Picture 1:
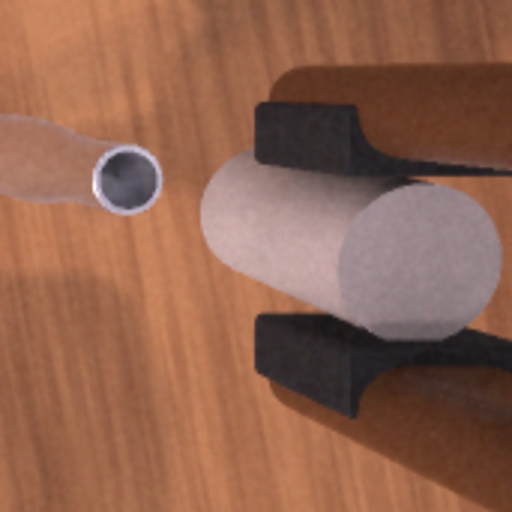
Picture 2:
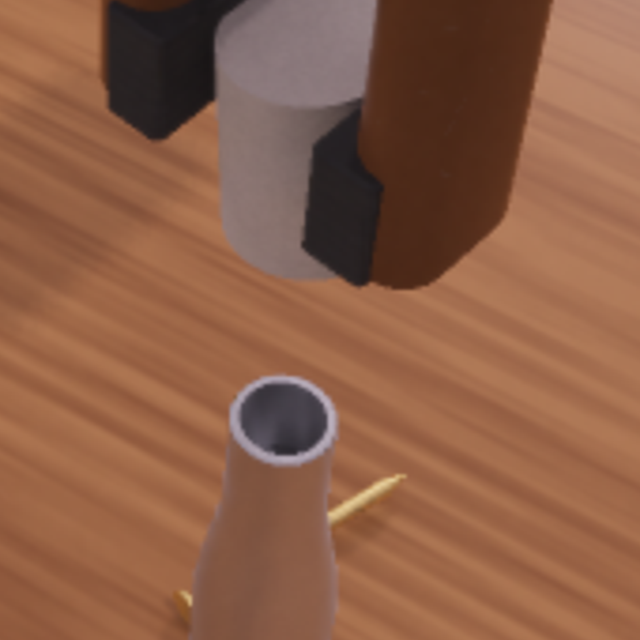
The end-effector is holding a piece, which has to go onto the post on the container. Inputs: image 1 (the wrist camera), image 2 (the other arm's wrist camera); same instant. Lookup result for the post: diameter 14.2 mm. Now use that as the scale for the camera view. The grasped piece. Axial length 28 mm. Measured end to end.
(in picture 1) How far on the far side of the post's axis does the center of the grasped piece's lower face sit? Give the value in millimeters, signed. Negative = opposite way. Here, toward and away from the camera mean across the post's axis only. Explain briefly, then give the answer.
Picture 1: leading end at (264, 211), post at (128, 180)
Picture 2: leading end at (308, 217), post at (283, 418)
Let g be the gap along the axis, d the offset away from picture 1's camera, and s the offset downward in picture 1
s ≈ 0.3 mm
In picture 1 it looks 19.0 mm out along the axis: 0.48 g + 0.88 d = 19.0
In picture 2 it looks 23.7 mm out along the axis: 0.56 g - 0.55 d + 0.61 s = 23.7
Solving: g = 41.2 mm, d = -0.9 mm
Answer: -0.9
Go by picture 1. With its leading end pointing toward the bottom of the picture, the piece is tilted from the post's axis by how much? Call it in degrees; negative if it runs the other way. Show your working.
Leading end at (264, 211)
20 mm back along its center line: (366, 246)
If it were straight, that would be at (367, 232)
The difference has a component of 13.2 px toward the bottom of the picture
At about 7.52 px/mm, that's 13.2 / 7.52 = 1.8 mm
Its rear end leans asin(1.8 / 20) = 5° that way, so its leading end points toward the top of the picture
Answer: -5
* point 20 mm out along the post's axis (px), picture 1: (188, 192)
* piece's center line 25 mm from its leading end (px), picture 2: (308, 63)
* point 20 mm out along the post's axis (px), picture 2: (293, 328)
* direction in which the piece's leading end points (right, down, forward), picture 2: [0.11, 0.71, 0.70]
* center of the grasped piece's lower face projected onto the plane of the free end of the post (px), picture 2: (286, 414)
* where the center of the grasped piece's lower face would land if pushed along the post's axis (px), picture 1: (124, 181)
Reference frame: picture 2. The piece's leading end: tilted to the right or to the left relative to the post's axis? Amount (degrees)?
right, 4°
